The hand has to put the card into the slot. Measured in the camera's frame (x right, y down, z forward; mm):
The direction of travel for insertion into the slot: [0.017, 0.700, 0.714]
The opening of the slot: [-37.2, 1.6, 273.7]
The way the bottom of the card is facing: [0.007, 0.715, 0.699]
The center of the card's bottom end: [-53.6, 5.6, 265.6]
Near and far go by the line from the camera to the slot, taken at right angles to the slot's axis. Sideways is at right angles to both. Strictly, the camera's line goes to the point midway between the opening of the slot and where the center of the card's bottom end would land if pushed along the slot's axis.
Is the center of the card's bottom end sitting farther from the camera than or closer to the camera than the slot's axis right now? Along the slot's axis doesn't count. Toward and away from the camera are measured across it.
closer

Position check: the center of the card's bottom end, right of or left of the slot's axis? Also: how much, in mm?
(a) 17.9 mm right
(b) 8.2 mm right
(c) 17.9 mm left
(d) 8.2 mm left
c

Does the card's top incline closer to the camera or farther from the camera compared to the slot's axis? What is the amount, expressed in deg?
1° farther

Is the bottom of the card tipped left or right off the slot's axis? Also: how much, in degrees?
1° left
